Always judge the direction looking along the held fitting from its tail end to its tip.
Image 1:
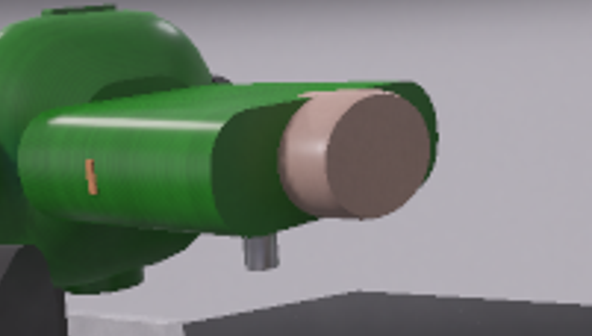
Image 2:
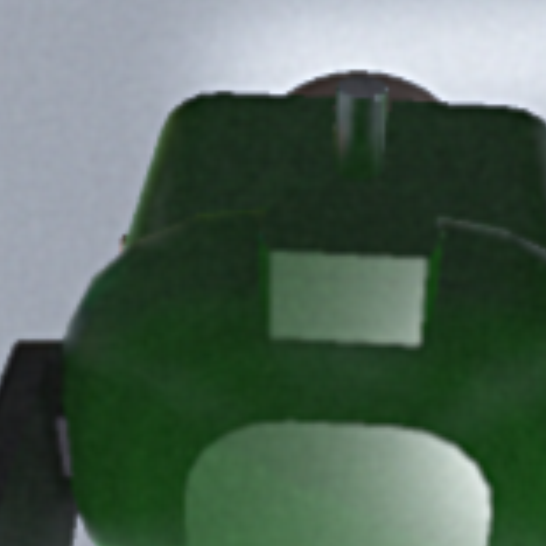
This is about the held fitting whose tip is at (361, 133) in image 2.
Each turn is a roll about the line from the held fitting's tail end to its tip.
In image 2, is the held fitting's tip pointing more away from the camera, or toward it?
away
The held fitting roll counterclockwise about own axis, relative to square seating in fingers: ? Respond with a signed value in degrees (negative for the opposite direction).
-2
